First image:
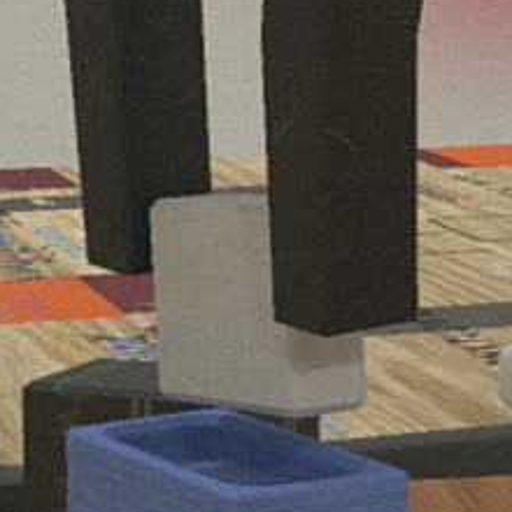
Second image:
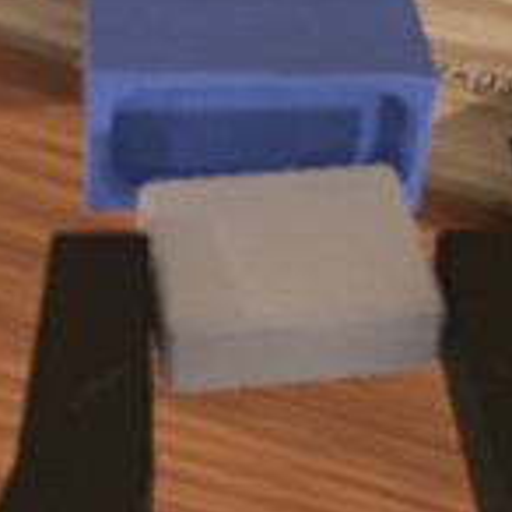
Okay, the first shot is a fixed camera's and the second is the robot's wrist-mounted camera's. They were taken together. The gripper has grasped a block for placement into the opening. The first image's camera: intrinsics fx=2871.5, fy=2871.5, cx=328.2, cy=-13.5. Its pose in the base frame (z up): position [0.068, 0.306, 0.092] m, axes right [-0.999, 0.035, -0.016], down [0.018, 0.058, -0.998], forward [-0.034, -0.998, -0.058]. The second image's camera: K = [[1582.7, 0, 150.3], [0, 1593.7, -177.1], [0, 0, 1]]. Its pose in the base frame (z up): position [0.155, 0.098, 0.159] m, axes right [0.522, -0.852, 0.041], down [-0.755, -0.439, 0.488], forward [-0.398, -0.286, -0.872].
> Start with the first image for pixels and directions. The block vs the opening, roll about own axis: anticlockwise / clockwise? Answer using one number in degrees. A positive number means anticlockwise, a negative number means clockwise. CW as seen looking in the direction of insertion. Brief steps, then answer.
Across its leading end, its midline runs from [229, 407] to [292, 399]
Matched to the opening, that would run from [228, 407] to [293, 399]
So it's rolled about 2° anticlockwise
Answer: +2
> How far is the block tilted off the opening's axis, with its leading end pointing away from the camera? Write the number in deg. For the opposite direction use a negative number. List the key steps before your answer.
Leading end at [261, 403]
20 mm back along its center line: [249, 203]
If it were straight, that would be at [257, 204]
The difference has a component of 2.0 px further from the camera
At about 1.34 px/mm, that's 2.0 / 1.34 = 1.5 mm
Its rear end leans asin(1.5 / 20) = 4° that way, so its leading end points nearer to the camera
Answer: -4
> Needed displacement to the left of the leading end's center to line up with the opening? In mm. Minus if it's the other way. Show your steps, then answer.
Leading end at [261, 403], opening at [230, 448]
Gap along the axis ≈ 3.9 mm
Pushed straight in, it lands at [261, 442]
Its miss has a component of 31.3 px to the right
Scale that way ≈ 10.05 px/mm
Offset = 31.3 / 10.05 = 3.1 mm
Answer: +3.1
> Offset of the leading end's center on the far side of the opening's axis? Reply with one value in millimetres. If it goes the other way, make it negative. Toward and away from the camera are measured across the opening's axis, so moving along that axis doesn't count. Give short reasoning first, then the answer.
The first image: leading end at [261, 403], opening at [230, 448]
The second image: leading end at [265, 201], opening at [259, 147]
Let g be the gap along the axis, d the offset away from the first image's camera, and s the offset to the right in the first image
s ≈ 3.1 mm
In the first image it looks 4.3 mm out along the axis: 0.98 g + 0.22 d = 4.3
In the second image it looks -0.2 mm across the axis (right is positive): 0.76 d - 0.65 s = -0.2
Solving: g = 3.9 mm, d = 2.4 mm
Answer: +2.4
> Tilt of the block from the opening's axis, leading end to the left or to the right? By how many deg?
right, 2°
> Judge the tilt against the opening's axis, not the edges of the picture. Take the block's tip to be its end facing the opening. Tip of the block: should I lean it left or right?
Left.
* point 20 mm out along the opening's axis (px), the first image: [227, 247]
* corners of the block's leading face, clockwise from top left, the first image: [166, 398], [229, 390], [361, 409], [296, 418]
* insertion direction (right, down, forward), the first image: [0.02, 1.00, 0.06]
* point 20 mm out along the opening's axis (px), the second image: [280, 288]
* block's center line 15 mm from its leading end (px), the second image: [294, 309]
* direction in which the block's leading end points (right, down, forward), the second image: [-0.13, -0.49, 0.86]
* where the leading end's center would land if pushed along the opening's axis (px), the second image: [261, 175]
